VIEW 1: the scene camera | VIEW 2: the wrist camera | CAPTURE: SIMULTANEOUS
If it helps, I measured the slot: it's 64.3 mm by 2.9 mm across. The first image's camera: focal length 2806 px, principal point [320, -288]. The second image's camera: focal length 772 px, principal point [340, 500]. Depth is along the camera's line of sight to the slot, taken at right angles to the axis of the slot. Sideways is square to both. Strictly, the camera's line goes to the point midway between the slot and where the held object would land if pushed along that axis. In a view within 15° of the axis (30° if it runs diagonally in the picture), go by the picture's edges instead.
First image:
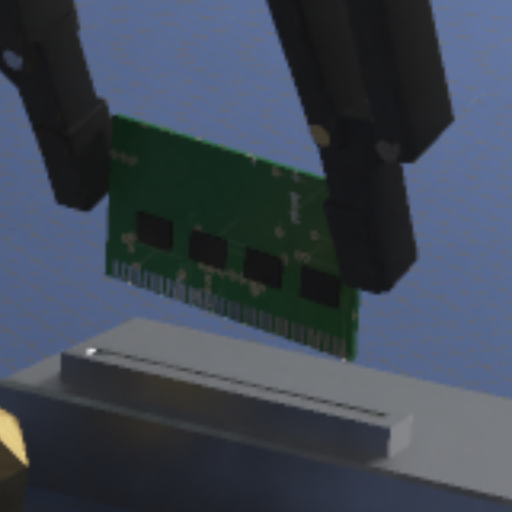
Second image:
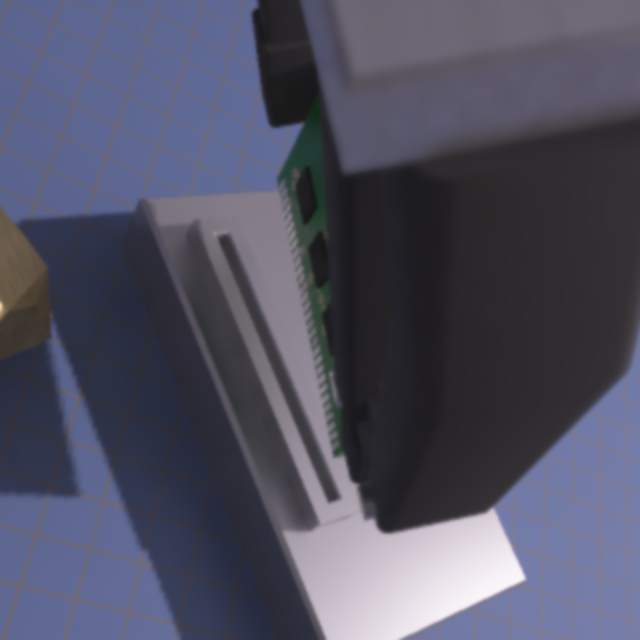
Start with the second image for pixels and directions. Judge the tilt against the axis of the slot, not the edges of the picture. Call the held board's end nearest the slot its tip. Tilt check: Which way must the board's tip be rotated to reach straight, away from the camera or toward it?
The tip must be rotated 6° toward the camera.
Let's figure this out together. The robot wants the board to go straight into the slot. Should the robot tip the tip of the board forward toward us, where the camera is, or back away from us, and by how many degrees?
Forward toward us, 6 degrees.
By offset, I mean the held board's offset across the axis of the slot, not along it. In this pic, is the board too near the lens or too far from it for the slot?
Too far
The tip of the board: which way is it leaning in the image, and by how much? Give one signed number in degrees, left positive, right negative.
-2°
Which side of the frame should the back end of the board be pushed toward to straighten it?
Right
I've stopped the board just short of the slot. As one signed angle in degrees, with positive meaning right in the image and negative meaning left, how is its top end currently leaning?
-2°
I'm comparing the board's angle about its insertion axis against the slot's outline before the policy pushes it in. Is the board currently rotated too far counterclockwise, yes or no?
No.
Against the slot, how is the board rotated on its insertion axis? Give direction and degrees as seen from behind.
Clockwise 12°
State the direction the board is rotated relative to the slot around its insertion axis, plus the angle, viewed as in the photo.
clockwise, 12°
